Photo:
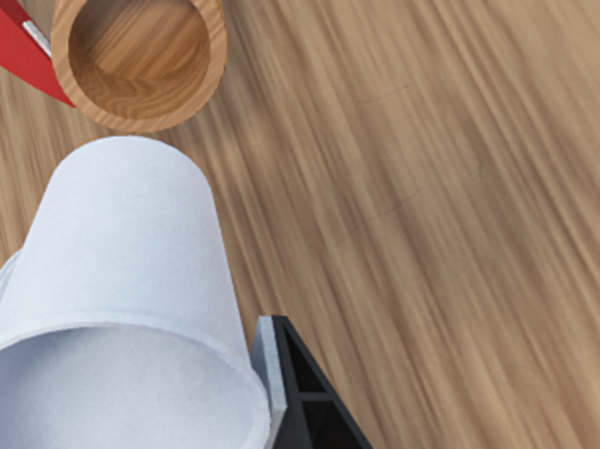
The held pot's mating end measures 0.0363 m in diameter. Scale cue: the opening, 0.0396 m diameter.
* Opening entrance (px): (139, 54)
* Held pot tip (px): (130, 210)
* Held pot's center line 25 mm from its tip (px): (123, 291)
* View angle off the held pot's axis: 37.9°
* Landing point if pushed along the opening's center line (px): (128, 55)
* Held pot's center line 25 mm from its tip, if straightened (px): (130, 291)

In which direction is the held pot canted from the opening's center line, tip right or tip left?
Right

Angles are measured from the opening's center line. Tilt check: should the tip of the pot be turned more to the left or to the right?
left

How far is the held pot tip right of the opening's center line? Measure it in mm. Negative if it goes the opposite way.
-3.0

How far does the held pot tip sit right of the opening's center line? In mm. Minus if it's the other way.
-3.0
